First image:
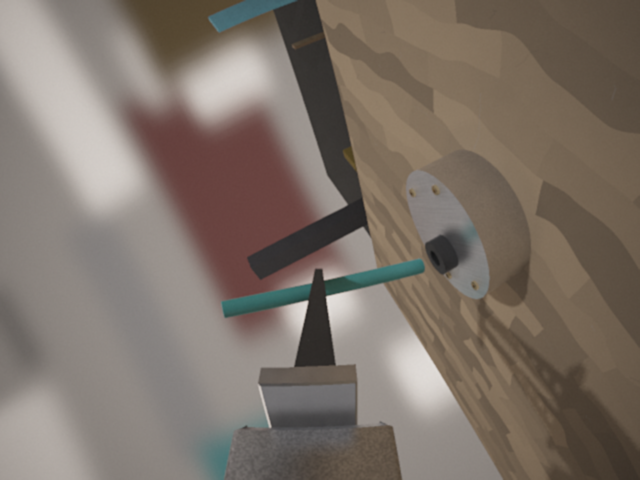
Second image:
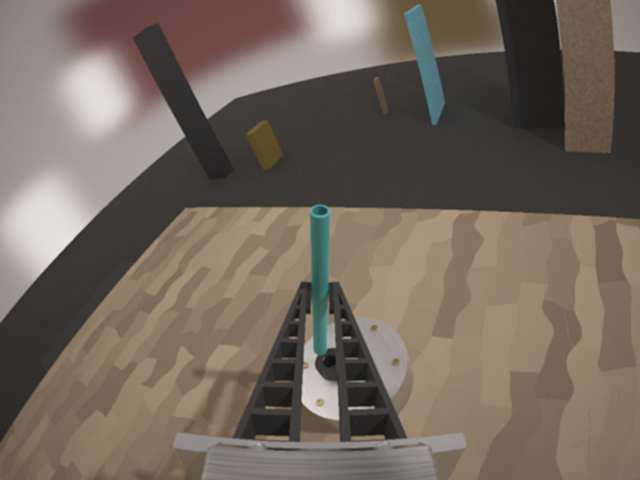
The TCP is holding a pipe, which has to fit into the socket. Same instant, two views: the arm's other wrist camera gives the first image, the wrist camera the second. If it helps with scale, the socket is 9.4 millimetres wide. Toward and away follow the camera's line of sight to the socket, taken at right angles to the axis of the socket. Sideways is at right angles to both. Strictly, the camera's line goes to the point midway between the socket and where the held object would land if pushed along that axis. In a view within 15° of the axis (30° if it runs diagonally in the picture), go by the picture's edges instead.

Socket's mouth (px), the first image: x=434, y=258
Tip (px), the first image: x=420, y=265
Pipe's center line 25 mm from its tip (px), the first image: x=382, y=275
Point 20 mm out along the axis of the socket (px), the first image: x=405, y=275
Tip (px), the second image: x=319, y=349
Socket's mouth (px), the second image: x=329, y=361
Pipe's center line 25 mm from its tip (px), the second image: x=319, y=328
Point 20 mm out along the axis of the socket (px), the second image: x=319, y=345
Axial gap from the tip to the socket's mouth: 7.5 mm
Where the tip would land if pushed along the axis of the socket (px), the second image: x=323, y=355
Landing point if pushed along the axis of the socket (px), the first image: x=431, y=259

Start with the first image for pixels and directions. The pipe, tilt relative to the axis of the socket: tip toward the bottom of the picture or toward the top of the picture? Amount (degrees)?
14 degrees down

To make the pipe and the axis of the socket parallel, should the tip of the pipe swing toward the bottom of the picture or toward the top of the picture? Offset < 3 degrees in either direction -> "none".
Up

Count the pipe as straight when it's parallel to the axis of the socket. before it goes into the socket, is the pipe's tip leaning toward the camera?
no

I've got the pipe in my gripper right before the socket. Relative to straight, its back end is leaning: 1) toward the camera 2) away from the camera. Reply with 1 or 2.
1

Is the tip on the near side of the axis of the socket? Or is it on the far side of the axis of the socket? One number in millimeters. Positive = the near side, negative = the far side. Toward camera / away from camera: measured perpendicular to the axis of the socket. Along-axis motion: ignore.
-6.7

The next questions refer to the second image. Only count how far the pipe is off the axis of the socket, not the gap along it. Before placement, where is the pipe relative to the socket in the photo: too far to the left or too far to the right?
It's too far to the left.
